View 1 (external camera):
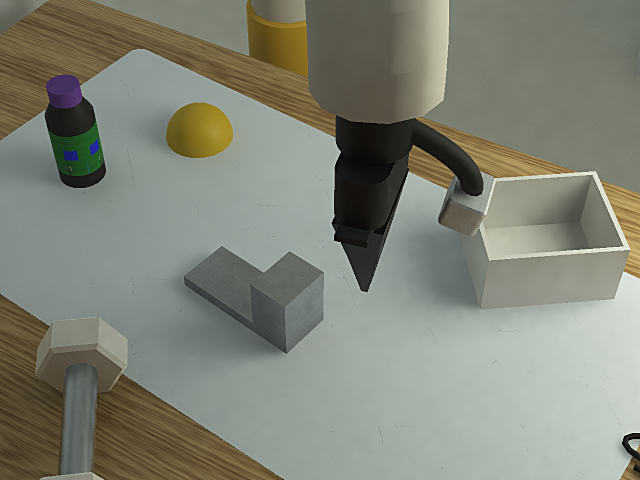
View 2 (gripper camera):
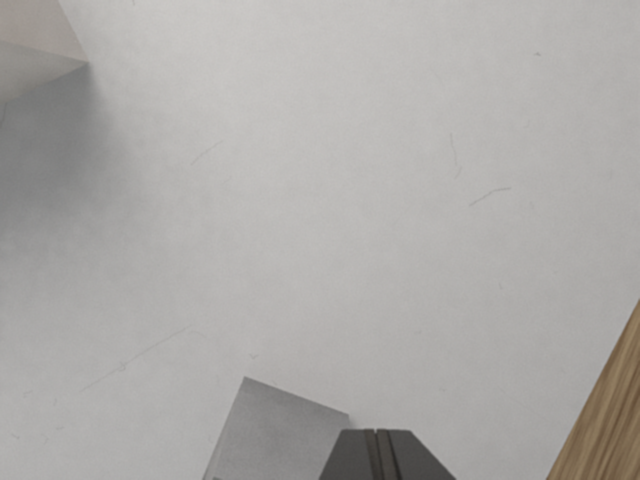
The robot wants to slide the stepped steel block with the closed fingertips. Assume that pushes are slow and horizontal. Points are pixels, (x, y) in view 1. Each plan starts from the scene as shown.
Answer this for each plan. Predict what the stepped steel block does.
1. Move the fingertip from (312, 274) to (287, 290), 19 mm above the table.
It slides along with almost no turn.
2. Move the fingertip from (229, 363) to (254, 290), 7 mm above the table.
It slides, and turns clockwise by about 40° (seen from above).
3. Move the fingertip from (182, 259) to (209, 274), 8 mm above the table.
It slides along with almost no turn.
